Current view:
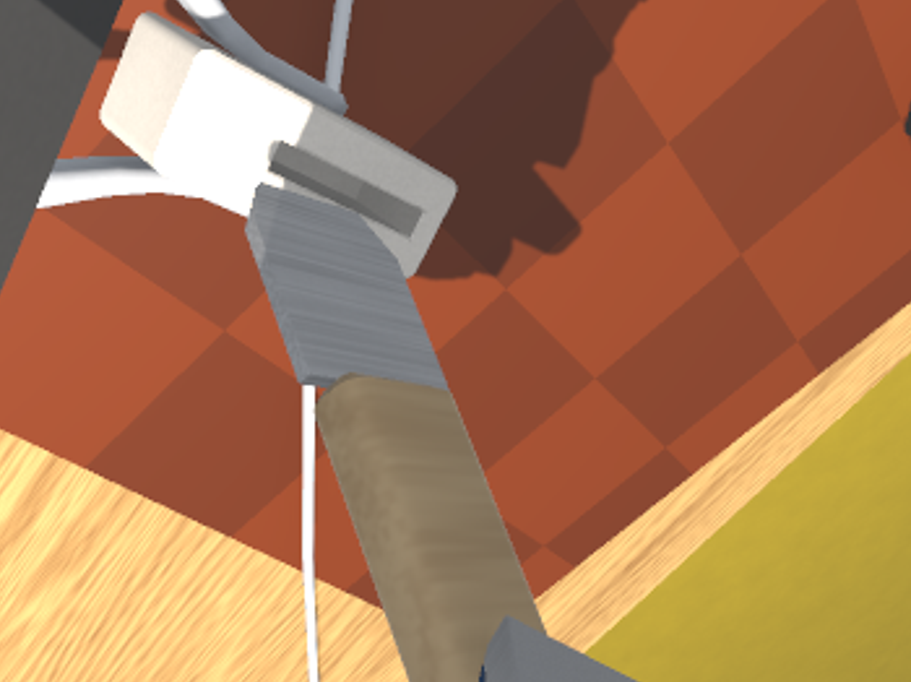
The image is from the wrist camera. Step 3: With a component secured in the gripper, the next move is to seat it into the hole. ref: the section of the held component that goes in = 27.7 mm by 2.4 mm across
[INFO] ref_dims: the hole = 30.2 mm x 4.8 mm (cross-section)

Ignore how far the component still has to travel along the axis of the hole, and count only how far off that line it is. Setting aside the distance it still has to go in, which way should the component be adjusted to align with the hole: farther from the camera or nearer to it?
Farther
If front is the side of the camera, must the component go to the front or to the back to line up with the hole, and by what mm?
To the back, 14 mm.
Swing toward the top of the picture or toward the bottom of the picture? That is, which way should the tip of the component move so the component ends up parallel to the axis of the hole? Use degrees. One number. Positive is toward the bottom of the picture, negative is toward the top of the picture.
28
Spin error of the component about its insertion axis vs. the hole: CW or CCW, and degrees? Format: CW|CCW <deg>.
CCW 3
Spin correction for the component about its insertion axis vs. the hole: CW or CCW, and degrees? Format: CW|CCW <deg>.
CW 3
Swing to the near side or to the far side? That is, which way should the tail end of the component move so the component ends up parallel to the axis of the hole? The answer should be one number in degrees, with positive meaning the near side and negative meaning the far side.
15
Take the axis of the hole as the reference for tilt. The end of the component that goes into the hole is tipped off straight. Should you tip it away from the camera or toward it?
away
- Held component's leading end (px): [308, 200]
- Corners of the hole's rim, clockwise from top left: [282, 140], [424, 212], [411, 238], [268, 171]
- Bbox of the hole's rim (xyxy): [268, 140, 424, 238]
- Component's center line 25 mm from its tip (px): [363, 345]
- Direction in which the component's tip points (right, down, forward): [-0.33, -0.90, 0.29]
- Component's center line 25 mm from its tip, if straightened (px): [397, 265]
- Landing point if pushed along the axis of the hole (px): [273, 174]
